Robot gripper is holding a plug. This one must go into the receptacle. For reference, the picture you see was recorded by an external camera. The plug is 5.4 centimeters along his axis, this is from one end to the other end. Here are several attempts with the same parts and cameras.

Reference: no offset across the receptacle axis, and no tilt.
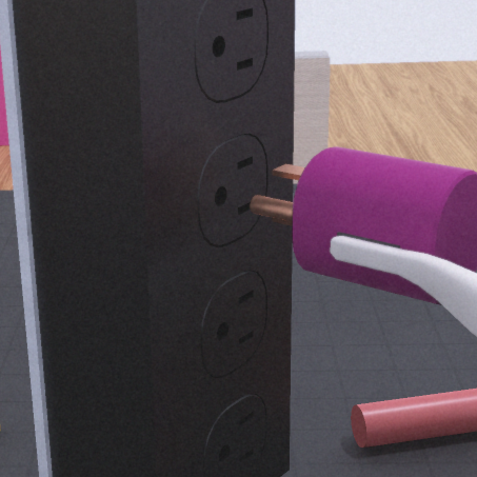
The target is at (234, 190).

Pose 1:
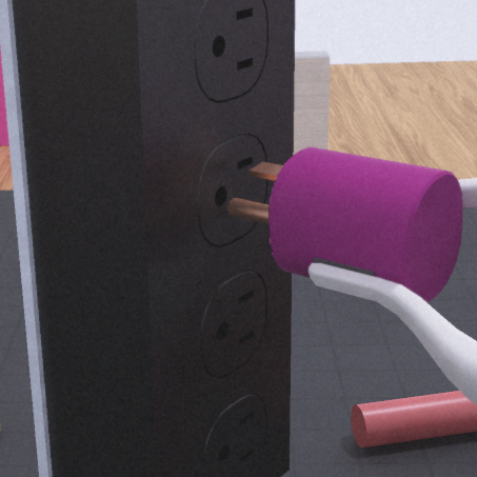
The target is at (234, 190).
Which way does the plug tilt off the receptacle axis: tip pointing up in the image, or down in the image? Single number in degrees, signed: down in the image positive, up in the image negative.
0
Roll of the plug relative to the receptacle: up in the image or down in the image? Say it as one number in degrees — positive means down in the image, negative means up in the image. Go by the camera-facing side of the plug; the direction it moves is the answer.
+7
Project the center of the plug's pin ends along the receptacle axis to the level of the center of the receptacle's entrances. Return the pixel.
(226, 193)

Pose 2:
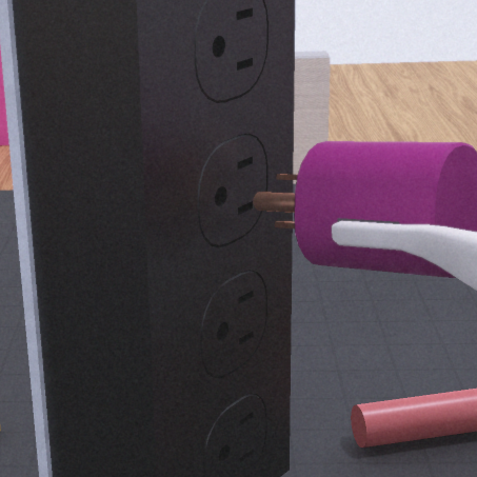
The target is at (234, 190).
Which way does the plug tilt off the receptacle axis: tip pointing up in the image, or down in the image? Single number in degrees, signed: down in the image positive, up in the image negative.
+8
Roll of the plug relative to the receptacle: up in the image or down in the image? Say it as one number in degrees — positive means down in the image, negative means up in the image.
-15
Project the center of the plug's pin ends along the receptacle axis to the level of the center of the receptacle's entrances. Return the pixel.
(243, 194)

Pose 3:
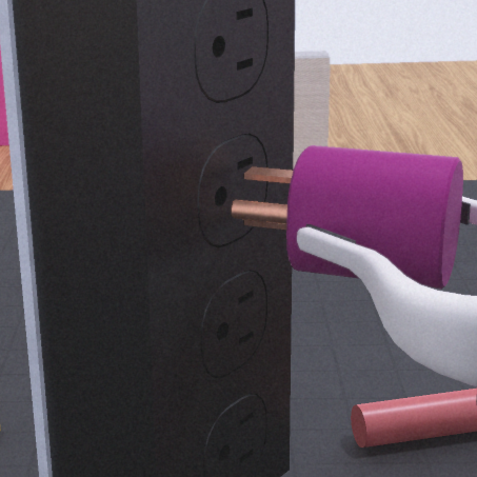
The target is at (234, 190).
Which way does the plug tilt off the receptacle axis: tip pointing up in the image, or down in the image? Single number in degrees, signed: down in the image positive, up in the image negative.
+6
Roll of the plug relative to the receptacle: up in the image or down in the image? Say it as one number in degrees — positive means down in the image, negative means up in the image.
0
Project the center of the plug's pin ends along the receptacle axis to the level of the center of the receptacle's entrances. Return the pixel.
(222, 197)

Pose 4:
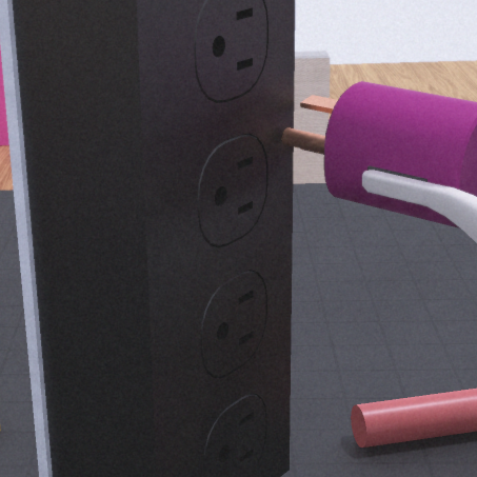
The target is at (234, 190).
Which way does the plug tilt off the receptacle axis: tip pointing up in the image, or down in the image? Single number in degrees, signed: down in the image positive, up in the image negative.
-2
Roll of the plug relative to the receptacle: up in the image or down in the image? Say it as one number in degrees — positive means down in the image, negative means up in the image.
+7
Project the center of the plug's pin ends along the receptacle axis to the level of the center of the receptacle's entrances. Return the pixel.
(293, 127)

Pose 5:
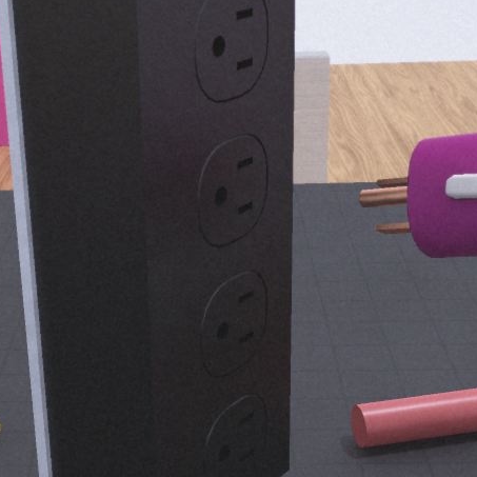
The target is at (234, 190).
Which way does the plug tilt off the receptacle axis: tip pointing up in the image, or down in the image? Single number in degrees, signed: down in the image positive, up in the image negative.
+15
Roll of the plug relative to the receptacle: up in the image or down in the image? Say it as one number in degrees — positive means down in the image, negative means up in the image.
-28
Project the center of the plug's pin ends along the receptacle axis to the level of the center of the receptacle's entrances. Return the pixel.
(298, 188)

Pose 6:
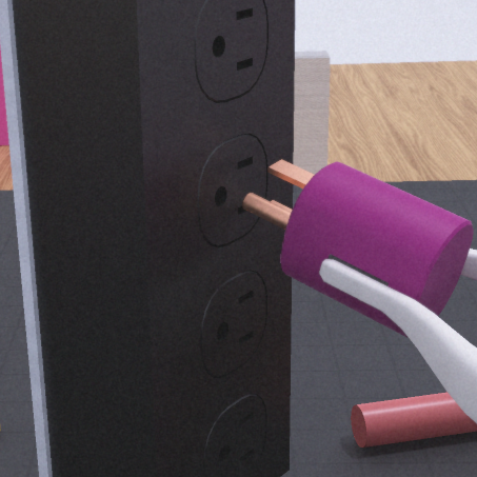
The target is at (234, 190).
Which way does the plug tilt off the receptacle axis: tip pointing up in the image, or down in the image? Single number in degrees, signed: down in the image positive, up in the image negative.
-13
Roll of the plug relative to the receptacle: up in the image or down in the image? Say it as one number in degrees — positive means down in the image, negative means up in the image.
+4
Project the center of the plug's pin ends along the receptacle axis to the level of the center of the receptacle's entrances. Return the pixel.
(239, 188)

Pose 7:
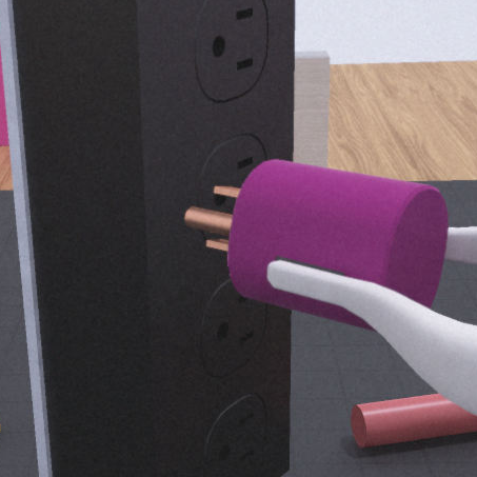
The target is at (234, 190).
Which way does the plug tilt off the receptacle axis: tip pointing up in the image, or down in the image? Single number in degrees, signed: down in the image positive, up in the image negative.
+1
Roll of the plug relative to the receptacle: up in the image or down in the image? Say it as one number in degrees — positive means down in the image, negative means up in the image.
-16
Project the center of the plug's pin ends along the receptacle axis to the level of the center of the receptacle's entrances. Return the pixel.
(151, 203)
